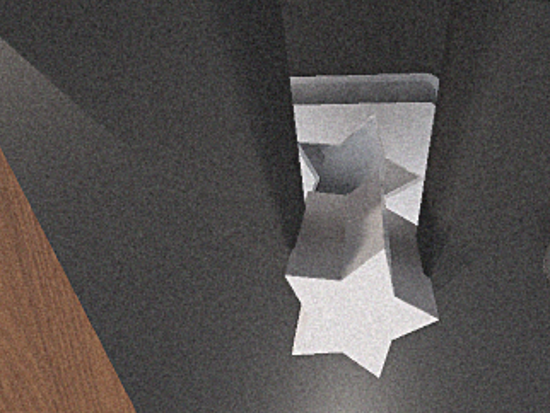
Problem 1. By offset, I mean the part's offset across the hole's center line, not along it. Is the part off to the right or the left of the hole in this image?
The right
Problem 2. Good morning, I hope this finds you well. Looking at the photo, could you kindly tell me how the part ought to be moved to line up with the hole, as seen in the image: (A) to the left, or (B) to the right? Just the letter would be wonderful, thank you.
A
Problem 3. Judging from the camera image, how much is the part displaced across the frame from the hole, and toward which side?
3 mm toward the right
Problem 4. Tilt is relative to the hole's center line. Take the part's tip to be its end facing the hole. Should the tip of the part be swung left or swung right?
It should be swung right.
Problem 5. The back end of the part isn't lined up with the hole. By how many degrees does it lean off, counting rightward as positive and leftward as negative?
+2°
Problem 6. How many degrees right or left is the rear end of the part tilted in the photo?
2° right.
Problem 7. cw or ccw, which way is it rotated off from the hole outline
cw
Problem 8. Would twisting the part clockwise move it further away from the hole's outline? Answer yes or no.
Yes
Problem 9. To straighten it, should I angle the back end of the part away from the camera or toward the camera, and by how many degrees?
Away from the camera, 10 degrees
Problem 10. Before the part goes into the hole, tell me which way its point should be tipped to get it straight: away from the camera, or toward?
Toward
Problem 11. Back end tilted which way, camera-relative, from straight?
Toward the camera.
